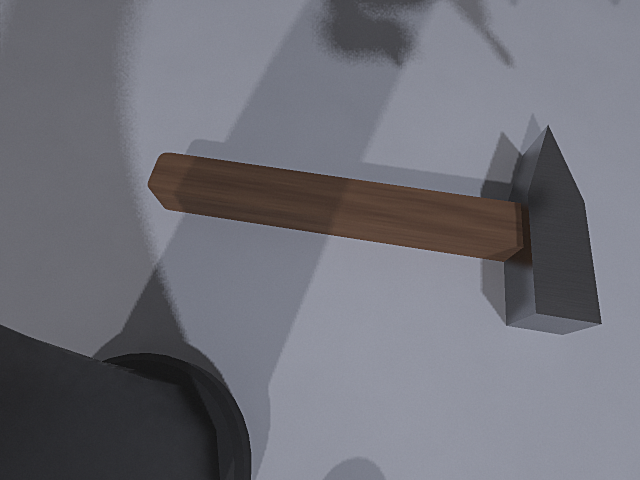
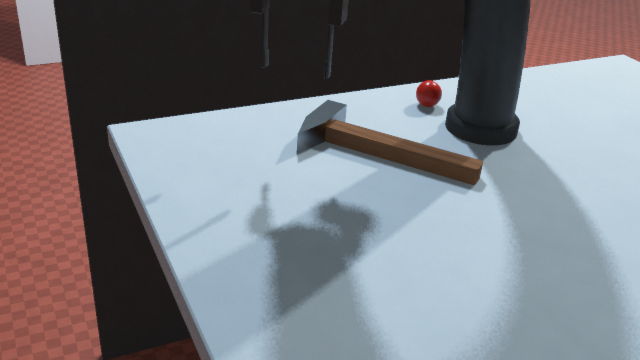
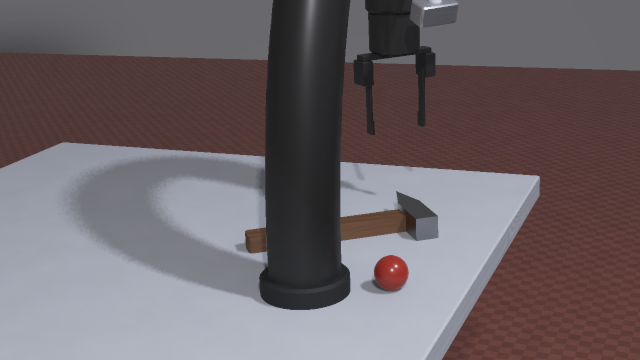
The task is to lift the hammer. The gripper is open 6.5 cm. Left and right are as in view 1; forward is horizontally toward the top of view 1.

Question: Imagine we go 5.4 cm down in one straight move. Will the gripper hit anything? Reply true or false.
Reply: false
